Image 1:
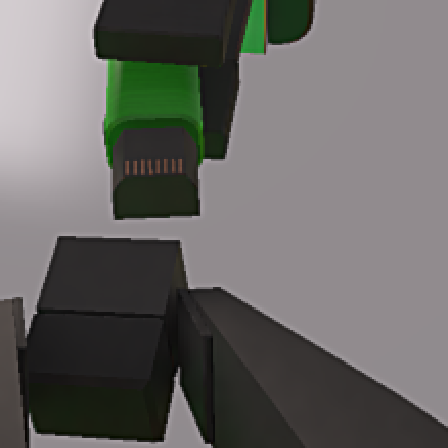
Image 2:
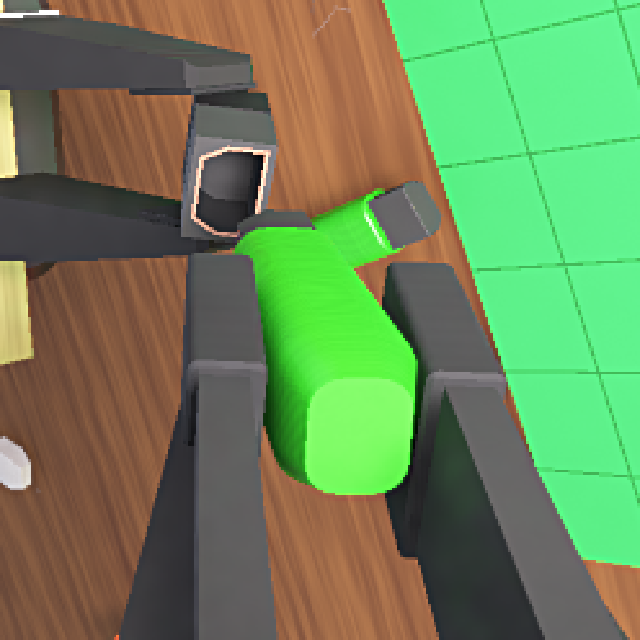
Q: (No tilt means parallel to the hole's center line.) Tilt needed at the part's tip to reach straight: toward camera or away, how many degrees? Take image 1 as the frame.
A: Away, 7°
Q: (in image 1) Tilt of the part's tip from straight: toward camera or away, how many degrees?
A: Toward, 7°
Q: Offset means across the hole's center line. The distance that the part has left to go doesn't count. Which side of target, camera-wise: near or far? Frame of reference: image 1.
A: Far.
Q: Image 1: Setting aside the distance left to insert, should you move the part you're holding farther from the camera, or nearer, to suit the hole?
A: Nearer
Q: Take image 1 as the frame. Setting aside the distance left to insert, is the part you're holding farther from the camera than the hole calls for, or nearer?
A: Farther
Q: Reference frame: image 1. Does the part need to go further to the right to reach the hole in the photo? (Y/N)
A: N
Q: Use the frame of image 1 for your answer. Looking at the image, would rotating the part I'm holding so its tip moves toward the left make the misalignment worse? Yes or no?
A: No
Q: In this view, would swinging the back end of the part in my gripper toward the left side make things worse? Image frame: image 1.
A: Yes
